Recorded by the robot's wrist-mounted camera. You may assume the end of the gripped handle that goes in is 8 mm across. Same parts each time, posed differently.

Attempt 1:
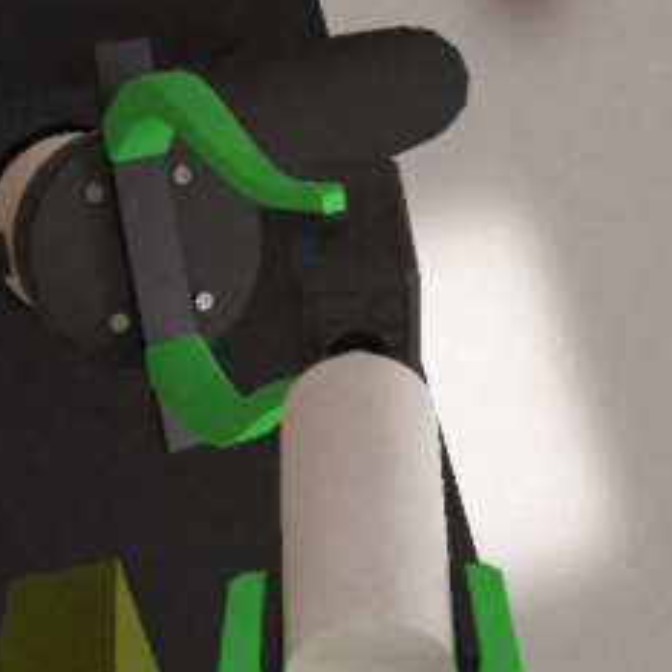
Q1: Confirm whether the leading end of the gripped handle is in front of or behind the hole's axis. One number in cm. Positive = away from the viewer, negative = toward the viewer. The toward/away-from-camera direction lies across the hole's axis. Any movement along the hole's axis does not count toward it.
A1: 0.00

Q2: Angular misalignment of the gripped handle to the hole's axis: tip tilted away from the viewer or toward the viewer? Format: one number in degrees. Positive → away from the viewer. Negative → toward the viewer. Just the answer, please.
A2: 0.0

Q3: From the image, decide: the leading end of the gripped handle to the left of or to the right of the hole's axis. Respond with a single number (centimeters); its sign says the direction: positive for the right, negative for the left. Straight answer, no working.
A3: 0.00

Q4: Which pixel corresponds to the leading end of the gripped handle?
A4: [357, 372]

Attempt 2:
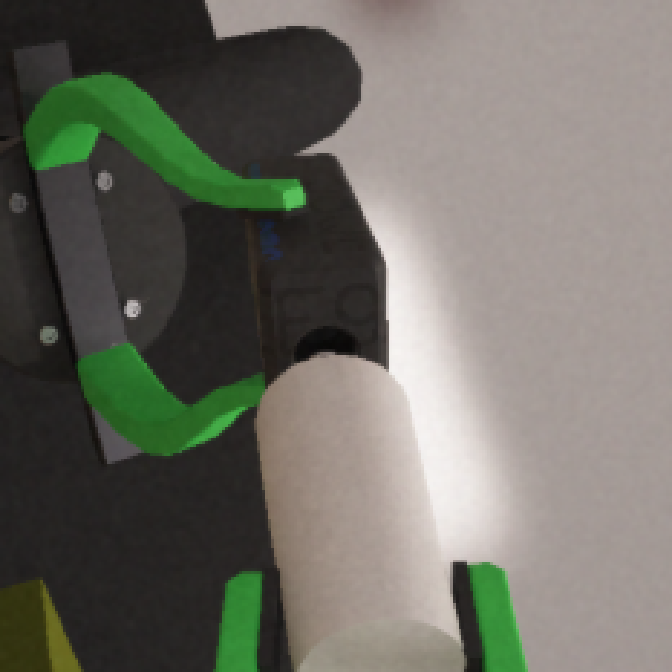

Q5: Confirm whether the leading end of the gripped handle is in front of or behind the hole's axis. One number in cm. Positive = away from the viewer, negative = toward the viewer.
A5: +0.13

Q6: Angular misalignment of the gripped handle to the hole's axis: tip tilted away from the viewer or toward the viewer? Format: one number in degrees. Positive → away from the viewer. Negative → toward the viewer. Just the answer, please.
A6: +0.4

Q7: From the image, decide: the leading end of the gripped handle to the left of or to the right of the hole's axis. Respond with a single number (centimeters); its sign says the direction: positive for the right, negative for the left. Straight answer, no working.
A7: -0.08

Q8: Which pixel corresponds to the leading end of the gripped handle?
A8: [325, 374]

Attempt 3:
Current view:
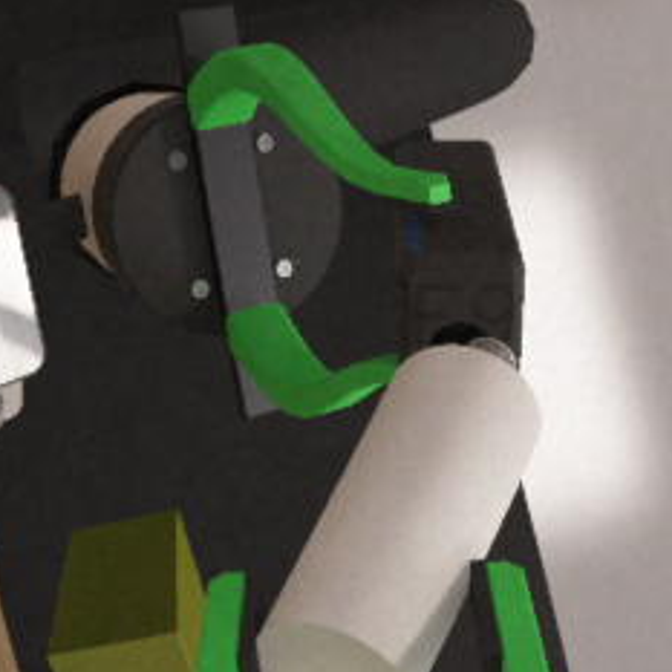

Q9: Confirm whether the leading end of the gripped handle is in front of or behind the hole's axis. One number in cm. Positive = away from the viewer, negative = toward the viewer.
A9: -0.31

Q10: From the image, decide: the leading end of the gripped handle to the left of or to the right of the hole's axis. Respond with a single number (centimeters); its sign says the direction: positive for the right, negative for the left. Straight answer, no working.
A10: +0.43

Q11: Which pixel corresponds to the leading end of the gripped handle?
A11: [489, 359]

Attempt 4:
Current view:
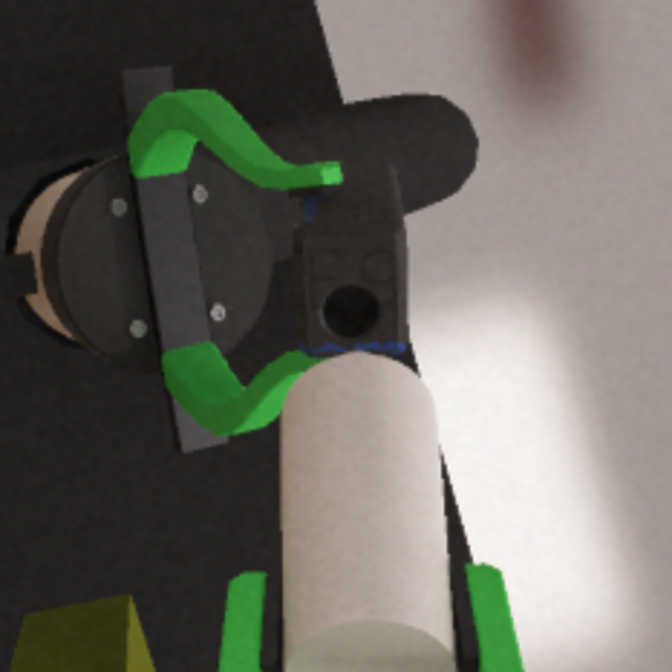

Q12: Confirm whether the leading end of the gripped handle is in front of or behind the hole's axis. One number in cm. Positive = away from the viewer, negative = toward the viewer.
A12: +0.08

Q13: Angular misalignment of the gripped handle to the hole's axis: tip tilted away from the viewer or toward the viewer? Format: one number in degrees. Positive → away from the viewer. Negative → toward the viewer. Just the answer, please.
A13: -5.4

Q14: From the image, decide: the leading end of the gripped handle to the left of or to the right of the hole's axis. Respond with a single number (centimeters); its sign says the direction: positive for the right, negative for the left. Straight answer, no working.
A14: +0.12

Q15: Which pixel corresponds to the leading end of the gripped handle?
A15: [357, 372]

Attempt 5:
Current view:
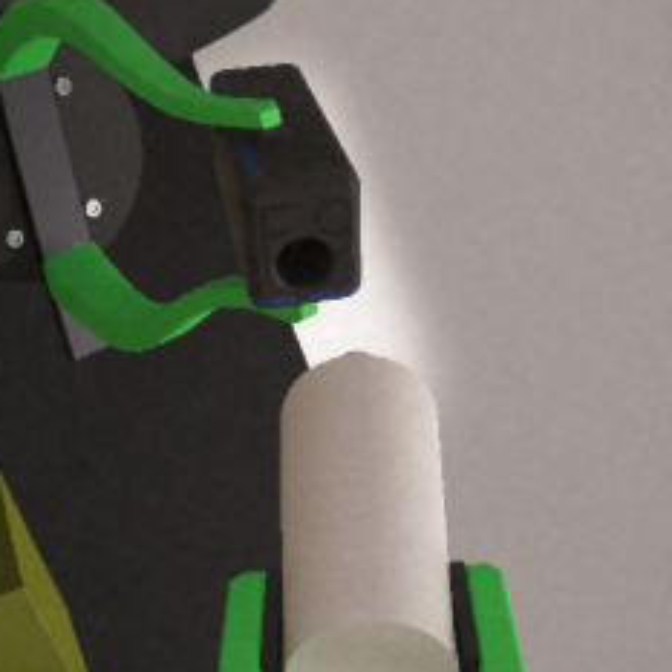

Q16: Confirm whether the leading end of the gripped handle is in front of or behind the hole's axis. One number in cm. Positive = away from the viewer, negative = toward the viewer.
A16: +0.69

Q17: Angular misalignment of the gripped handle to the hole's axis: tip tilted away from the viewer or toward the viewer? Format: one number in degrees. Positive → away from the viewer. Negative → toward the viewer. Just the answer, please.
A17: +11.5

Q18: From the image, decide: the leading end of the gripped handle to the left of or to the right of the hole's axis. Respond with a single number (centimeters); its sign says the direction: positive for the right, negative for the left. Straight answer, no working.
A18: +0.16

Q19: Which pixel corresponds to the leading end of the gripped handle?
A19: [357, 372]

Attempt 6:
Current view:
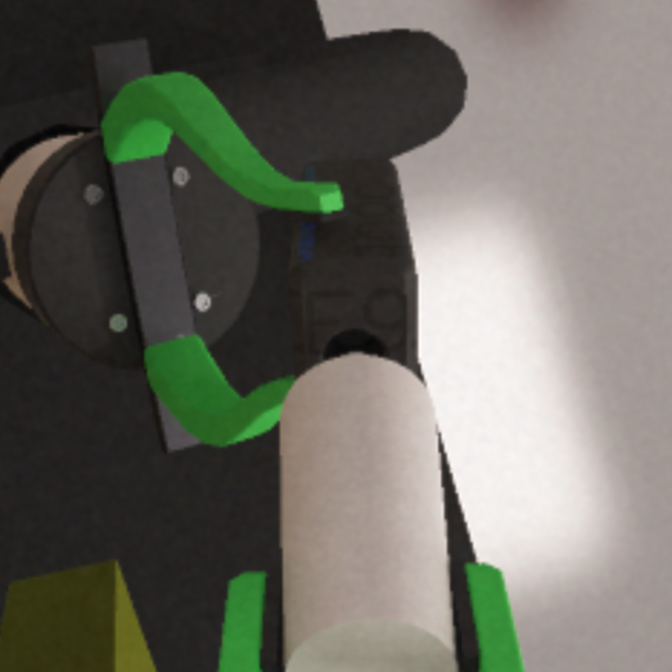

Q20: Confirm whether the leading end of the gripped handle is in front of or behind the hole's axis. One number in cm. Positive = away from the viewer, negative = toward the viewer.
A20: +0.01

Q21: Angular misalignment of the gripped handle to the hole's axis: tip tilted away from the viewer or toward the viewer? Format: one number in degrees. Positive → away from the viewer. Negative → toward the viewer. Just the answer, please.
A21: +0.2

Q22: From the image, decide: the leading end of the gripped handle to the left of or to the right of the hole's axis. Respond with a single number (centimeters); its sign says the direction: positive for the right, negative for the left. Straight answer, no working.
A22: +0.02

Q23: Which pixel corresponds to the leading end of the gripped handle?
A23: [356, 374]
